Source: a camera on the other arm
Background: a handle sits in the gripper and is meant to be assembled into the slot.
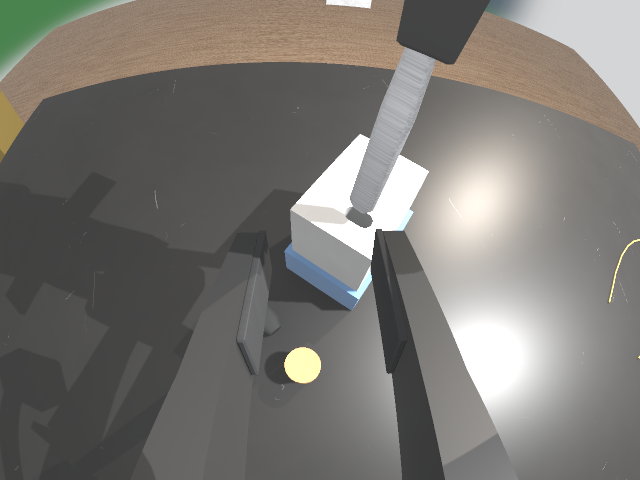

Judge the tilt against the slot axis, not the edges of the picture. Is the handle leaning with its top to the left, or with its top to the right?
Top to the right

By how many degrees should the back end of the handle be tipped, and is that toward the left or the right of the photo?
4°, toward the left.

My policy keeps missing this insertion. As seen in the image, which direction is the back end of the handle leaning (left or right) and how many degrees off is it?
Right, 4 degrees

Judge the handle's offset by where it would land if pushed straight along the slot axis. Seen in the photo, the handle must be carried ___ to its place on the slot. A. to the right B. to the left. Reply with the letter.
A

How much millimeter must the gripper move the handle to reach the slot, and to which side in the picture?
1 mm to the right

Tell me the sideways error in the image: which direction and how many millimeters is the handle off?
Left, 1 mm

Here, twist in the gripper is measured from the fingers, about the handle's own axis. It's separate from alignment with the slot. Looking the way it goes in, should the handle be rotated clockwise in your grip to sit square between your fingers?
No

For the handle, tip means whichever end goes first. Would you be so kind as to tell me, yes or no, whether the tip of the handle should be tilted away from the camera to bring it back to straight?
Yes
